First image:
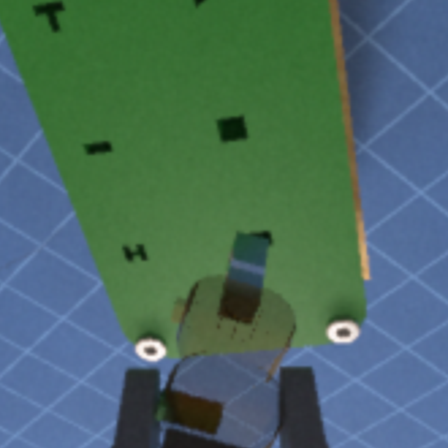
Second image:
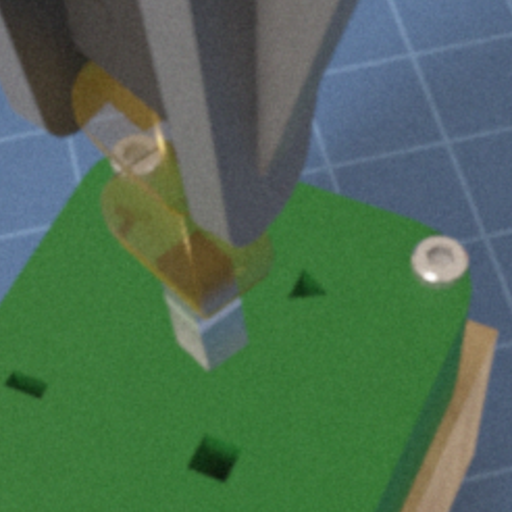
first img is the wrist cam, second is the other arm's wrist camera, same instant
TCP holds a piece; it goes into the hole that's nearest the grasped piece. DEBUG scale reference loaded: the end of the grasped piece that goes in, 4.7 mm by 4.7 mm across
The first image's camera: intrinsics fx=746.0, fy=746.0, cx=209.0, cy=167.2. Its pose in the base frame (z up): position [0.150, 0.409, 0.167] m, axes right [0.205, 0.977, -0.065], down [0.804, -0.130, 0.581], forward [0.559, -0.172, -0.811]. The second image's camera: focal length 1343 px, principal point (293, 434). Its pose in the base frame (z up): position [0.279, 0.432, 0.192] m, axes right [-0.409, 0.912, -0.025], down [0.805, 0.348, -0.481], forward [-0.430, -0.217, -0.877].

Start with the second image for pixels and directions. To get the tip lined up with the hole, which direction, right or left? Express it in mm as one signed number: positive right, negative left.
-1.6

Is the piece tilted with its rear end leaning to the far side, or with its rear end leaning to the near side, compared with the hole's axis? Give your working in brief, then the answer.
If it were straight, the piece would be seen about 33° from end-on
It's seen about 37° from end-on
Its rear end leans 37 - 33 = 4° to the far side, so its tip points to the near side
So: far side

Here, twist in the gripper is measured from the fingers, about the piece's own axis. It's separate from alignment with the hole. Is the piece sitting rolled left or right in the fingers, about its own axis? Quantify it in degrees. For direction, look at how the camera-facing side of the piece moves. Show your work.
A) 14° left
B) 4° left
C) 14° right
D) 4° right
Across its tip, its midline runs from (194, 358) to (232, 329)
Square in the fingers, that would run from (198, 361) to (228, 326)
So it's rolled about 14° left
So: A

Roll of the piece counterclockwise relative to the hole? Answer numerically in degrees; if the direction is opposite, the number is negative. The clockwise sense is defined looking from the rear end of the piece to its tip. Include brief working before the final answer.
Across its tip, its midline runs from (194, 358) to (232, 329)
Matched to the hole, that would run from (202, 363) to (224, 324)
So it's rolled about 25° clockwise
So: -25

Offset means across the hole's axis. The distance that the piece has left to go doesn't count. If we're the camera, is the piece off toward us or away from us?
toward us

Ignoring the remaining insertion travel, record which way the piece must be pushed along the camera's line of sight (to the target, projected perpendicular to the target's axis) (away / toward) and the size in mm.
Away, 3.5 mm

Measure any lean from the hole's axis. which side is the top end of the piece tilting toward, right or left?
left

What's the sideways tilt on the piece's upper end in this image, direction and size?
Left, 3°

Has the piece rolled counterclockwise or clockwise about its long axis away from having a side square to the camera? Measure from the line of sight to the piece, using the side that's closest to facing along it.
counterclockwise
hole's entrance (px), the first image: (232, 129)
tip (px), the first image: (249, 246)
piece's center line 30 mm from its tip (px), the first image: (219, 421)
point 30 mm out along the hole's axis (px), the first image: (223, 242)
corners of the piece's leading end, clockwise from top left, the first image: (237, 230), (269, 239), (260, 262), (229, 253)
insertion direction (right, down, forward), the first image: [0.07, -0.58, 0.81]
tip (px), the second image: (213, 343)
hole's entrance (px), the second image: (215, 458)
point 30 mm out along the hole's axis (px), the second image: (190, 310)
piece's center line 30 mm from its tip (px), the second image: (157, 109)
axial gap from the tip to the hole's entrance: 29.1 mm
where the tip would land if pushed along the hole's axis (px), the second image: (233, 483)
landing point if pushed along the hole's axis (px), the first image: (252, 136)

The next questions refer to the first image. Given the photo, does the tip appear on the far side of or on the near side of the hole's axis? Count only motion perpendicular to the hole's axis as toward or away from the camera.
far side

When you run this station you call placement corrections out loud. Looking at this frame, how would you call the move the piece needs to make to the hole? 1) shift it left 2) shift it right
1
